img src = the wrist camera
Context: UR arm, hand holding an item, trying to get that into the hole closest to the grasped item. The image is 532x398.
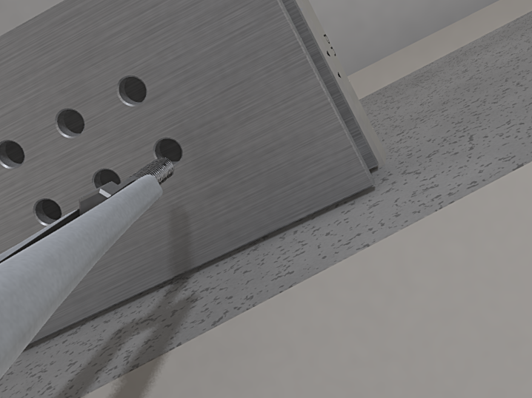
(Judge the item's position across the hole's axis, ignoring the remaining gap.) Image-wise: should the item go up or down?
Up

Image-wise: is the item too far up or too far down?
Too far down

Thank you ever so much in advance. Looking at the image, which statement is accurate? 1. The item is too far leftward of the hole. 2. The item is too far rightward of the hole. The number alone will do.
2

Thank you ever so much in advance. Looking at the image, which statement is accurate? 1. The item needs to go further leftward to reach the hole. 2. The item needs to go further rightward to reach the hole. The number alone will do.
1

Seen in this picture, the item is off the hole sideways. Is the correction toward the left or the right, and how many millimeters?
Toward the left, 2 mm
